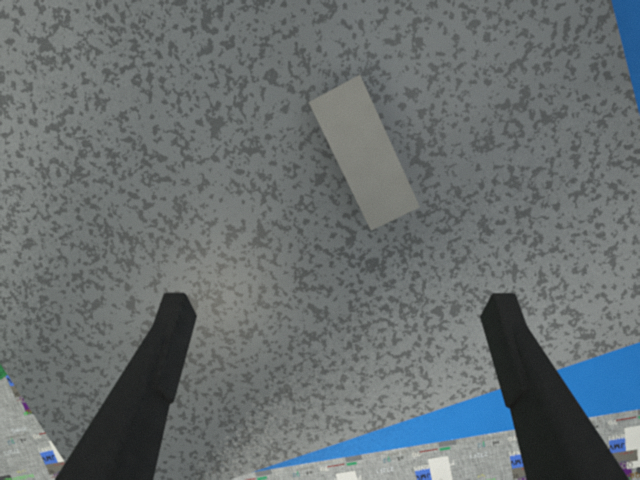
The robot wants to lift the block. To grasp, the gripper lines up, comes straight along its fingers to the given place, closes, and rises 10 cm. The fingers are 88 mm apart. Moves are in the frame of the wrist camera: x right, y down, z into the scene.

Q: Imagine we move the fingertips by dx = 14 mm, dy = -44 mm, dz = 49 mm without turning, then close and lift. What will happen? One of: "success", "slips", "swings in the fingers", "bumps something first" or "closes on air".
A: closes on air
